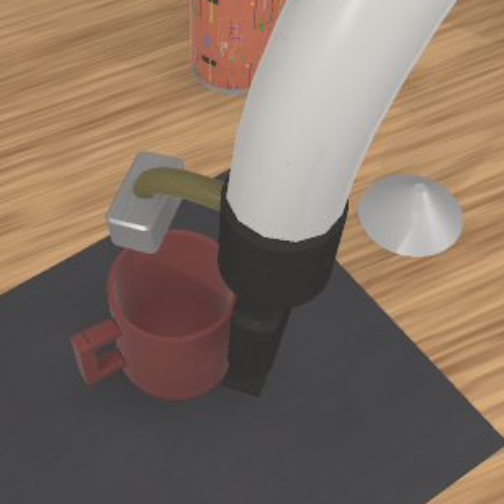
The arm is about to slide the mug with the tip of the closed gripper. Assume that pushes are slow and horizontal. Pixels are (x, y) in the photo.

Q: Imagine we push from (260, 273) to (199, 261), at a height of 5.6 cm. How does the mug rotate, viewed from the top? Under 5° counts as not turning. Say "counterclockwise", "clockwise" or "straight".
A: counterclockwise
